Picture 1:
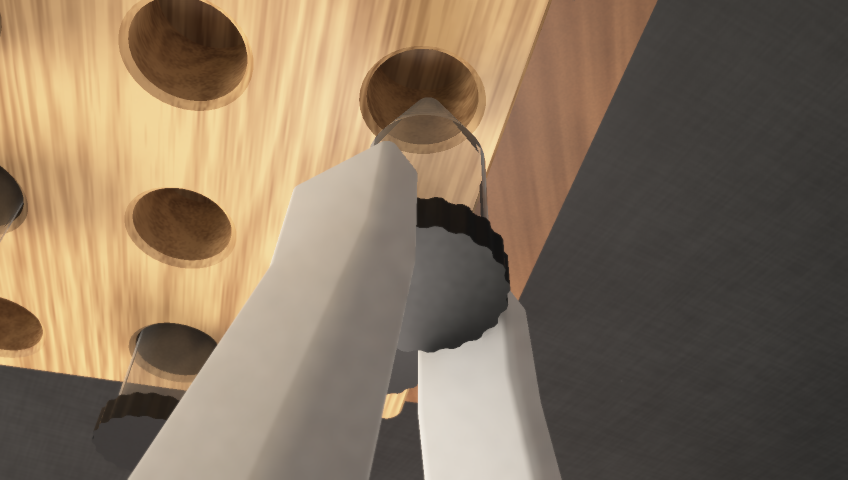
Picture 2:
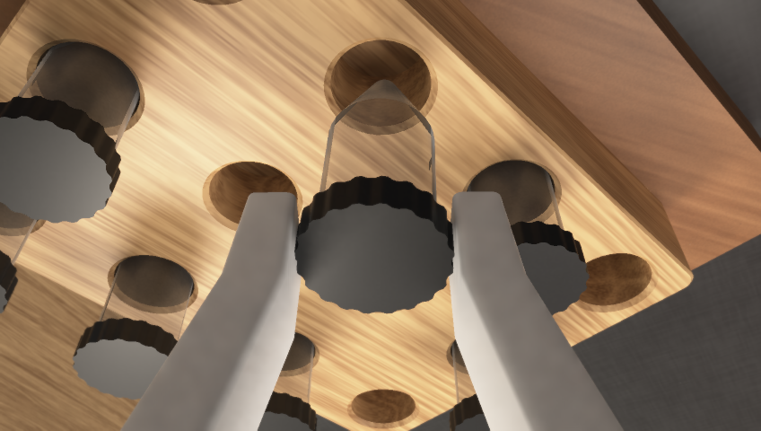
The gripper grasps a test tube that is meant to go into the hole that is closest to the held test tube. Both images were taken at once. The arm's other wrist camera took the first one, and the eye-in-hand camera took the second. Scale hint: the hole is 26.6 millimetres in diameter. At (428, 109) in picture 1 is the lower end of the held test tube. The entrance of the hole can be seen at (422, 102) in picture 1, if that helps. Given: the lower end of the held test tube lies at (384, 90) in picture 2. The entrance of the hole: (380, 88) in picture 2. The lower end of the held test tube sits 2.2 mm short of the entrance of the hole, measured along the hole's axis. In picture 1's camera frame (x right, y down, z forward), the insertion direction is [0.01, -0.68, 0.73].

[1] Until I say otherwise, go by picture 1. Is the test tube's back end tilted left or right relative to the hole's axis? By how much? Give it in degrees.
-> Left, 1°
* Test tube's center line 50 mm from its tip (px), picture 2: (376, 223)
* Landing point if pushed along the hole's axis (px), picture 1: (428, 103)
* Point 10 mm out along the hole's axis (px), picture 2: (380, 110)
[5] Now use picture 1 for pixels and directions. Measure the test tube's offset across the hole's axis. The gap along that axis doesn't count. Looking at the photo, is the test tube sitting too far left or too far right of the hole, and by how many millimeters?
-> Too far right, 1 mm
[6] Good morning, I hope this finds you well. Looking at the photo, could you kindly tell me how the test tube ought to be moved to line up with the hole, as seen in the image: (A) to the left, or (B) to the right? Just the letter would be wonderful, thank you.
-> A
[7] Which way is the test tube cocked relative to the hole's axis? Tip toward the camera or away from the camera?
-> Away
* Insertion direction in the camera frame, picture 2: [0.00, -0.68, 0.73]
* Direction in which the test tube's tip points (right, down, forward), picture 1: [0.03, -0.66, 0.75]
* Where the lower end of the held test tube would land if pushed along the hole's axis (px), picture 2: (384, 85)
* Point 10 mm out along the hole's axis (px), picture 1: (422, 127)
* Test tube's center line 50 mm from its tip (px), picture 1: (422, 251)
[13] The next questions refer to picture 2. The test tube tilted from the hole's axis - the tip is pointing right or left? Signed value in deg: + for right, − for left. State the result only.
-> 2
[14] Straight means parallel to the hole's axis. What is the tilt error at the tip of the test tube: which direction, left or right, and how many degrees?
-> Right, 2°
